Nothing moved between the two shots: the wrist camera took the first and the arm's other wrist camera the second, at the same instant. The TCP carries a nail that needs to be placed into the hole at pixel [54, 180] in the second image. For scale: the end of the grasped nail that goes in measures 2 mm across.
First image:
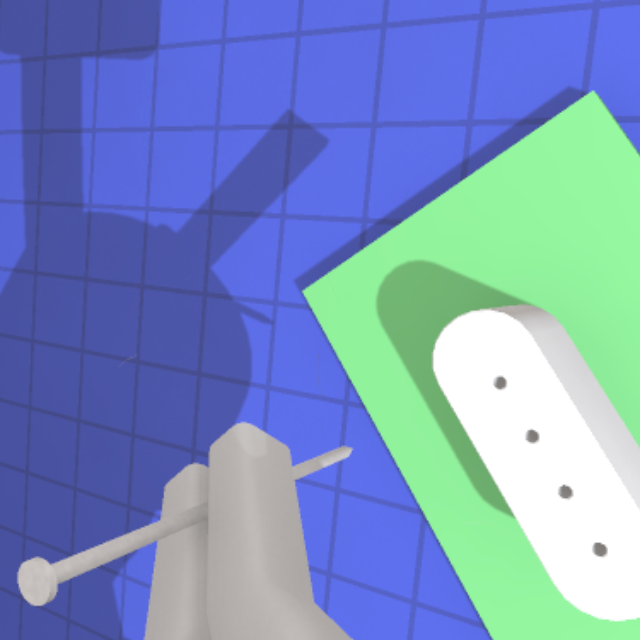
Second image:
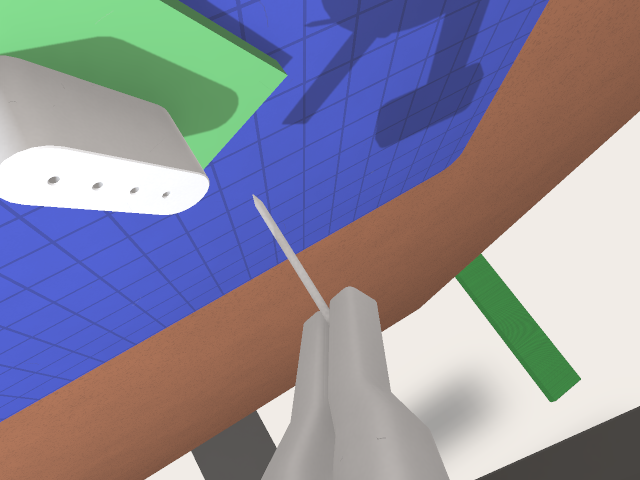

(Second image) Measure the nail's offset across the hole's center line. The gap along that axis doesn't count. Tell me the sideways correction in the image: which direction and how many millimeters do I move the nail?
Left, 38.0 mm
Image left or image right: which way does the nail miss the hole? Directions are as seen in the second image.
Image right
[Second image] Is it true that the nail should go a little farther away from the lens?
No
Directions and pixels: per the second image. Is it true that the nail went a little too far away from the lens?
Yes
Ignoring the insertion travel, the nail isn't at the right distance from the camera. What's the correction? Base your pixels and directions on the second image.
Bring it closer to the camera.
